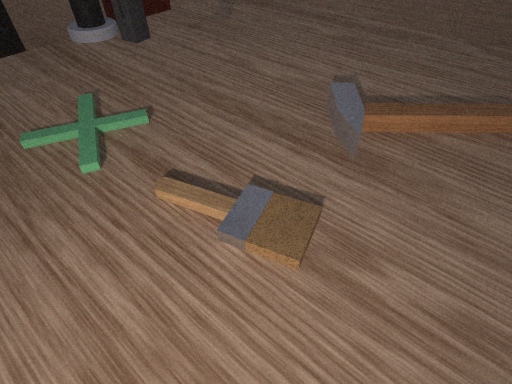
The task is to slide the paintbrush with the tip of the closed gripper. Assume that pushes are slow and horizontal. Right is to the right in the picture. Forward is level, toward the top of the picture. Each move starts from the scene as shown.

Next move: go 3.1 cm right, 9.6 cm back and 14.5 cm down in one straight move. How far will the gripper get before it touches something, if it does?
About 13.5 cm

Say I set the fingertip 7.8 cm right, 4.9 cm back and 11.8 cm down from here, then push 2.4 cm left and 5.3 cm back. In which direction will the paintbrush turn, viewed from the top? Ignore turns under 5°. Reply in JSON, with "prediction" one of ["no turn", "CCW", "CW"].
{"prediction": "CCW"}

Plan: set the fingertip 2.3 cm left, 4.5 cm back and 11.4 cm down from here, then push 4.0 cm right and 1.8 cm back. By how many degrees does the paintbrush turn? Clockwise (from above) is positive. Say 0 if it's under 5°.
0

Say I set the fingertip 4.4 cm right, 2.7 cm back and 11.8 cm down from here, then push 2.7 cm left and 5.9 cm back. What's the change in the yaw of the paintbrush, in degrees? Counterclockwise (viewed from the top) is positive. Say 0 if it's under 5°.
25

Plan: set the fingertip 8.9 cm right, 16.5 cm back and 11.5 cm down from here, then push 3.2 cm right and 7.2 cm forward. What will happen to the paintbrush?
It slides, and turns counterclockwise by about 30° (seen from above).

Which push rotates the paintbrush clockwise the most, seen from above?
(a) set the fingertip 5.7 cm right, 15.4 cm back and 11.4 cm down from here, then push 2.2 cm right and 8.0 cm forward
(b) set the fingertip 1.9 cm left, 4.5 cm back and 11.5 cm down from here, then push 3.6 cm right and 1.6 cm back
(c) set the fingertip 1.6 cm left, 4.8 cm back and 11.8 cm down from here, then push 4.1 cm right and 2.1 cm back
(a)

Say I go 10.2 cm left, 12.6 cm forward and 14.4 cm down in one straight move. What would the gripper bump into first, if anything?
The table

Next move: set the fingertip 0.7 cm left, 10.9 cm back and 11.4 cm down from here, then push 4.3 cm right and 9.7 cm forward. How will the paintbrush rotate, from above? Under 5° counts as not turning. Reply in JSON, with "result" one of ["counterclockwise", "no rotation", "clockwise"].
{"result": "clockwise"}

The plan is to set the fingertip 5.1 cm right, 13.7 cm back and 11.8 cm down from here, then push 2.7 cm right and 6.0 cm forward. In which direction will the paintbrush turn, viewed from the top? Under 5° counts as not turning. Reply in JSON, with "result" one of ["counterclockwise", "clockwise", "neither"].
{"result": "clockwise"}

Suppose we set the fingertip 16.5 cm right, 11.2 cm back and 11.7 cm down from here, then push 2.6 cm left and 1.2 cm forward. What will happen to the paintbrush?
It slides along with almost no turn.

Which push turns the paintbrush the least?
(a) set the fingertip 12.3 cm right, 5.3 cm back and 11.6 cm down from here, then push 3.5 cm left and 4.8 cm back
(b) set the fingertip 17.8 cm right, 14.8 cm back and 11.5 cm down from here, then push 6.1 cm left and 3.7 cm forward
(b)
